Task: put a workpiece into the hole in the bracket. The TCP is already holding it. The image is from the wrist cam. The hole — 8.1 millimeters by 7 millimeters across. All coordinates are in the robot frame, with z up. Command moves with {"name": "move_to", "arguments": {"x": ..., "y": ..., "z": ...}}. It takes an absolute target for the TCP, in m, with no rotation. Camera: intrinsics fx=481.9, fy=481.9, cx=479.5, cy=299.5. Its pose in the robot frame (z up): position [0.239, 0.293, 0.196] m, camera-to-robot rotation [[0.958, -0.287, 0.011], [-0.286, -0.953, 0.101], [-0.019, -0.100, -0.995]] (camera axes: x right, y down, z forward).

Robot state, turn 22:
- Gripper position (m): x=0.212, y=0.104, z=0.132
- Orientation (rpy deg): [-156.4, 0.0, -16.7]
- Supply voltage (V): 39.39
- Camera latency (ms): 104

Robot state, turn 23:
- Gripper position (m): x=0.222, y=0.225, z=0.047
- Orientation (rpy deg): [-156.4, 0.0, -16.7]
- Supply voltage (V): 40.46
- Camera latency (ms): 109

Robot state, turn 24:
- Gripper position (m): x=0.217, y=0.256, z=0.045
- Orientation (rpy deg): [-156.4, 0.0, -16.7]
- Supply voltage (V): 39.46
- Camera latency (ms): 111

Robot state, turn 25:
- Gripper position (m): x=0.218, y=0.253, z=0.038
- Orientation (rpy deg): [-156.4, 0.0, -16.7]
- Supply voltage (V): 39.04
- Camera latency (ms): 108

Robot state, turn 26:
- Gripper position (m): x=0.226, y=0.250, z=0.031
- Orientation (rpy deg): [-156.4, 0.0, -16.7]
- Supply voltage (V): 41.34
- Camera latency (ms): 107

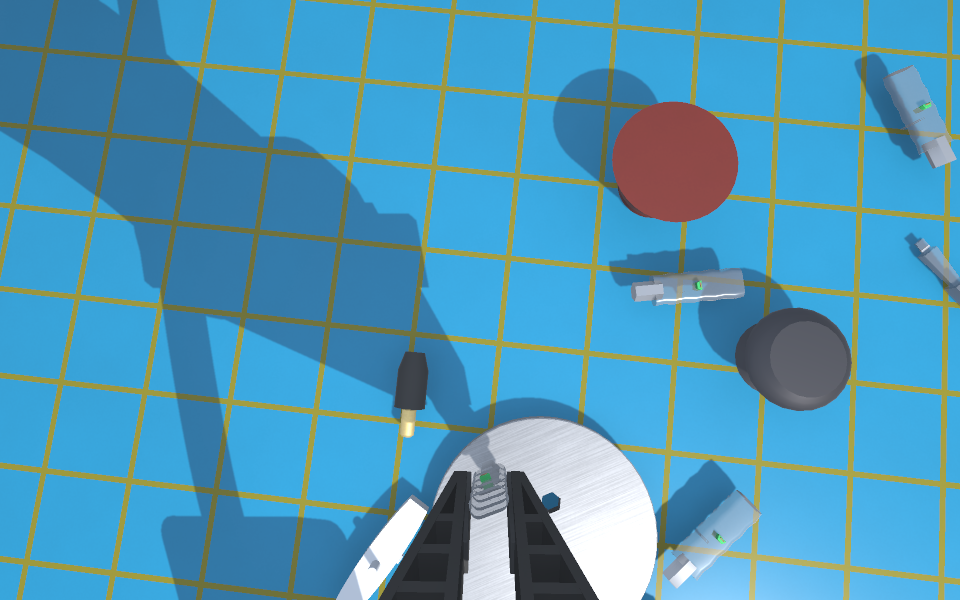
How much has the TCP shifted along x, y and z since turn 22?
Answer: x=0.014, y=0.146, z=-0.101
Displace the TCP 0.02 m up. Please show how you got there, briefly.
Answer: Now at x=0.226, y=0.250, z=0.031
Move by x=0.000, y=0.000, z=0.020
x: 0.226 + 0.000 = 0.226
y: 0.250 + 0.000 = 0.250
z: 0.031 + 0.020 = 0.051
Final answer: {"name": "move_to", "arguments": {"x": 0.226, "y": 0.250, "z": 0.051}}
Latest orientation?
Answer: [-156.4, 0.0, -16.7]
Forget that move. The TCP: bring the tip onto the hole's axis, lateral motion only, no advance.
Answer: {"name": "move_to", "arguments": {"x": 0.244, "y": 0.231, "z": 0.031}}
